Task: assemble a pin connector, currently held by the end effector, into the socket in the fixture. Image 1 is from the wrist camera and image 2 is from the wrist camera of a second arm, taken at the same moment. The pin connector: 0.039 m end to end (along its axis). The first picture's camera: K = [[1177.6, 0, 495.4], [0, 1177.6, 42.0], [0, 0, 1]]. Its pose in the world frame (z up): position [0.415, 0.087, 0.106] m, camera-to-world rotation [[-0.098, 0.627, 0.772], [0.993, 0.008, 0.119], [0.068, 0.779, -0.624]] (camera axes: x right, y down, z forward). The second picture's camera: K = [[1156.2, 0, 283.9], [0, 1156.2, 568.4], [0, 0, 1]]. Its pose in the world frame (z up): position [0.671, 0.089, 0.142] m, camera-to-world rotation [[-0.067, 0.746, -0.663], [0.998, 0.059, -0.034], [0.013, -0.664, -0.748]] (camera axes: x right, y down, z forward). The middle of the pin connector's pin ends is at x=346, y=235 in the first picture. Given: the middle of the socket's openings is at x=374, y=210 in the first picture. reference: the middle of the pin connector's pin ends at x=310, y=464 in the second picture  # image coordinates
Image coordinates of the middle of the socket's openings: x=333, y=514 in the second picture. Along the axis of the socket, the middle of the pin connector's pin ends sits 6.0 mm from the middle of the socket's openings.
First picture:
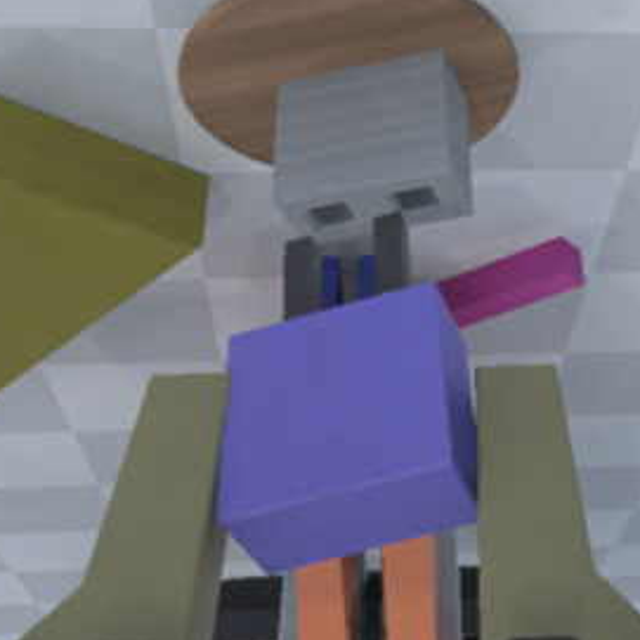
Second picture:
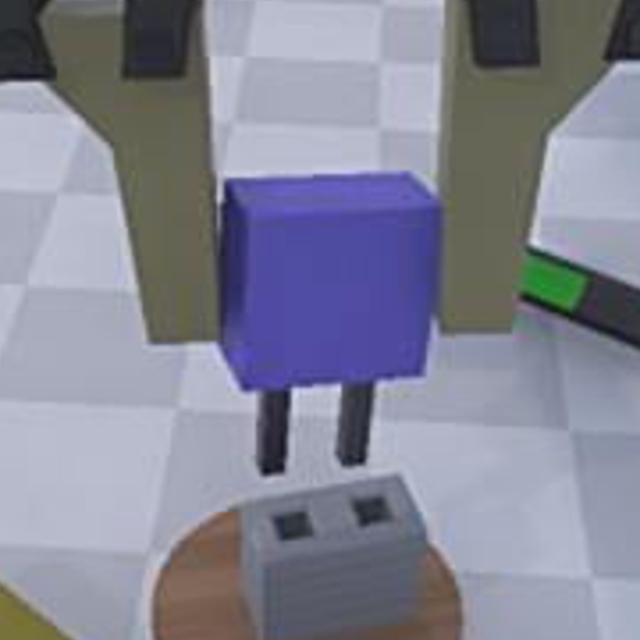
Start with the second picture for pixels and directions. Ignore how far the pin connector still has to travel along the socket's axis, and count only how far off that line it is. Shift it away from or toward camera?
Toward
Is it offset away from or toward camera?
Away
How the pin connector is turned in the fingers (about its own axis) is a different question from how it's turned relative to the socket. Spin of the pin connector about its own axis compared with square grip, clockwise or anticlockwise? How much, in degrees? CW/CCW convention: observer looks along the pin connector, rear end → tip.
15.5 degrees anticlockwise
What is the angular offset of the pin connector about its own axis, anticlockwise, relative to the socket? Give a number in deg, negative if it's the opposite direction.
0.5
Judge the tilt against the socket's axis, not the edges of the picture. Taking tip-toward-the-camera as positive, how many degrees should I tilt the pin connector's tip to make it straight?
-11.2 degrees
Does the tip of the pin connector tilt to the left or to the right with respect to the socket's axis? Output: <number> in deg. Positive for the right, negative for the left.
-2.1
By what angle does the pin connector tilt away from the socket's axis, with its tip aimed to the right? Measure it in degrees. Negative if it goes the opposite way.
-2.1
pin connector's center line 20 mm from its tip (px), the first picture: x=350, y=366
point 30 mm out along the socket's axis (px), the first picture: x=375, y=427
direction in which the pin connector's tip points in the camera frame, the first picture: [-0.12, -0.64, 0.76]
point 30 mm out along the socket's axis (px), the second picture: x=344, y=346
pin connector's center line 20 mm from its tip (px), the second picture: x=321, y=335
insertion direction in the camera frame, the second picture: [-0.01, 0.66, 0.75]
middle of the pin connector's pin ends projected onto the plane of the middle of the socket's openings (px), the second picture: x=309, y=494
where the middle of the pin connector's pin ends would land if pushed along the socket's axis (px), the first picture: x=346, y=195
